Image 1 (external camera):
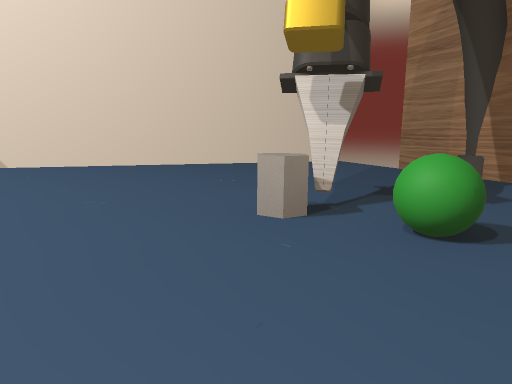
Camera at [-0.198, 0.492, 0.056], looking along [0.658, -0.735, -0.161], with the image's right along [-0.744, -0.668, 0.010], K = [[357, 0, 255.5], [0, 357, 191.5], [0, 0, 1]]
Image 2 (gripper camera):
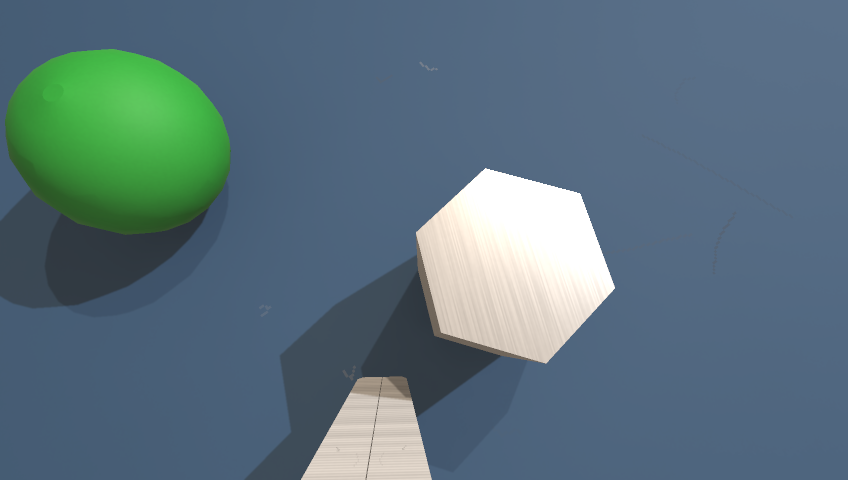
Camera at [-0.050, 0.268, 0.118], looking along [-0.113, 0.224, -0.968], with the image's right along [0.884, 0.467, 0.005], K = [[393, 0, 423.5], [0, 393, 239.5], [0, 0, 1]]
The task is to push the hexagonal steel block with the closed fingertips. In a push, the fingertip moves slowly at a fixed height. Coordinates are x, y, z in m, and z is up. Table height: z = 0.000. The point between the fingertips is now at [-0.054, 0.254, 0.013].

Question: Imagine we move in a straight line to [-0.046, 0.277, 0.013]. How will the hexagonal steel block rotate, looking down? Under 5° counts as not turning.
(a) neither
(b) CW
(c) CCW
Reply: a

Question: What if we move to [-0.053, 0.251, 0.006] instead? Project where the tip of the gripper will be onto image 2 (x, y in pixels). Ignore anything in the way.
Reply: [384, 395]

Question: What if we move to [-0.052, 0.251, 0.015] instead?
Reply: [385, 400]
